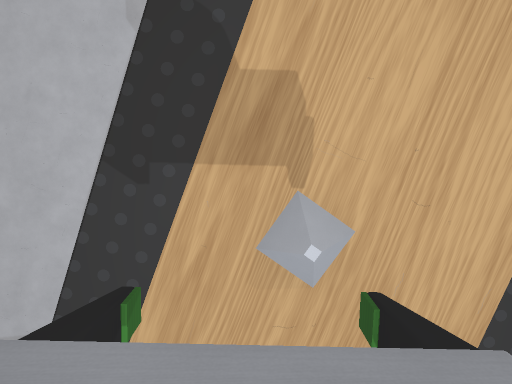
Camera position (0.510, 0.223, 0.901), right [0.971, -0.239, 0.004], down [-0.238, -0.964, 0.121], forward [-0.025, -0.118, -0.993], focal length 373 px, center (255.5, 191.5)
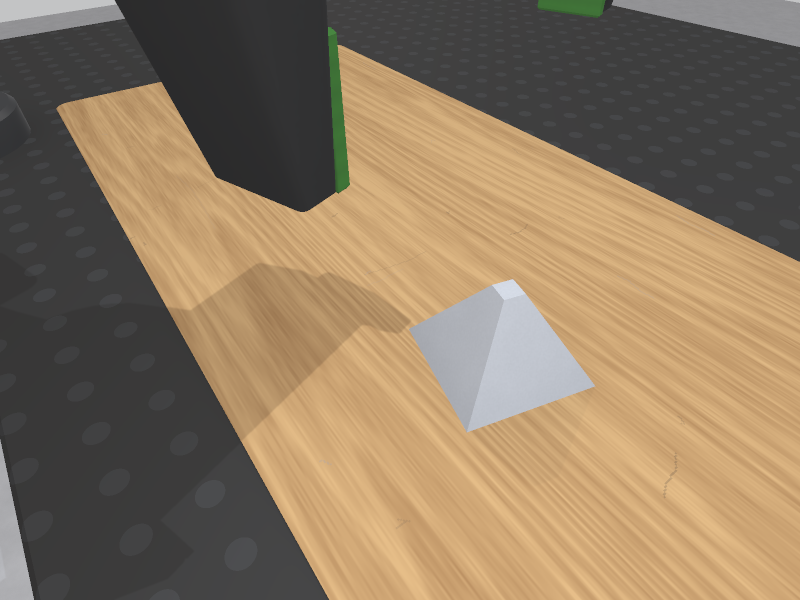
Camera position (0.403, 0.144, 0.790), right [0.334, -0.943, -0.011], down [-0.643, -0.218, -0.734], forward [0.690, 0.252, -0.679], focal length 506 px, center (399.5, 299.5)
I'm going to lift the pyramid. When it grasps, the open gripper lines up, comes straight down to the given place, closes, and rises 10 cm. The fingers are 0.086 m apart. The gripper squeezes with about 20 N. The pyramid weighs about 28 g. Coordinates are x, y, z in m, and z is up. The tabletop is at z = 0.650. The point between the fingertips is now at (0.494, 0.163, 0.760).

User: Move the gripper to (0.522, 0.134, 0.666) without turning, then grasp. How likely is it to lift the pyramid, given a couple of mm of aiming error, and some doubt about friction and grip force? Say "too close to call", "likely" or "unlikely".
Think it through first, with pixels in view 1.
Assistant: Open fingertips: (238, 273) and (369, 276)
Their height above the table: 0.016 m
Way in: clear.
The fingers overlap it by 0.008 m from their tips.
They meet a corner or a slope.
That's too steep for friction to hold.
Answer: unlikely

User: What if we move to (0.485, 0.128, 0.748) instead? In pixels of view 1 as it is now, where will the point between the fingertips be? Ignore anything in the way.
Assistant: (249, 372)

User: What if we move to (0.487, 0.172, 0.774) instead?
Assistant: (224, 303)
